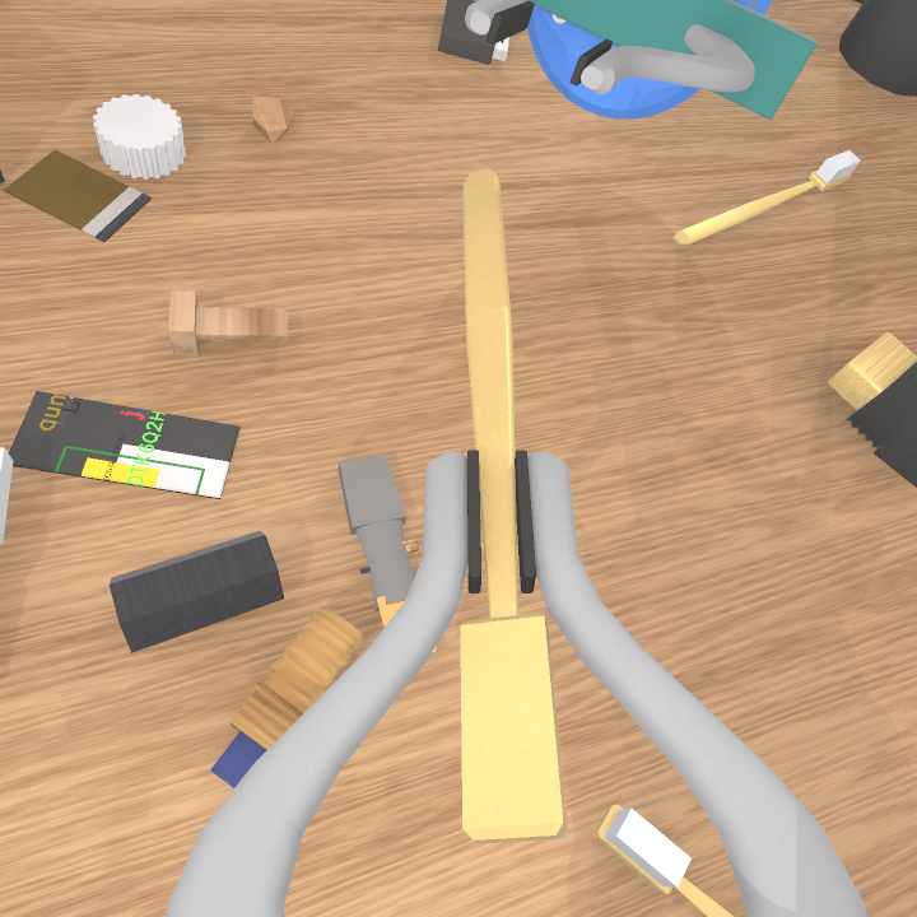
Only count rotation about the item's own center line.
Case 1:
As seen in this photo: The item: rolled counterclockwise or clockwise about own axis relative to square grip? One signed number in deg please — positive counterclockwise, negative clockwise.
+13

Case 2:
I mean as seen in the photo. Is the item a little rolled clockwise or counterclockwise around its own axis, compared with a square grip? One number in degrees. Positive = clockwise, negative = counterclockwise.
-13

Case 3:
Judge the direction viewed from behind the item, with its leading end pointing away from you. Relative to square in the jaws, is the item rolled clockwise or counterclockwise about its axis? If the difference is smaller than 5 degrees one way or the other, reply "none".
counterclockwise

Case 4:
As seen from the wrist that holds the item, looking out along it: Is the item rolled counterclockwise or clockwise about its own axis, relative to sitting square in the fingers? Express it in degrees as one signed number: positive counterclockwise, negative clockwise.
+13

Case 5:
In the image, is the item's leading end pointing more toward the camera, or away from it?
away
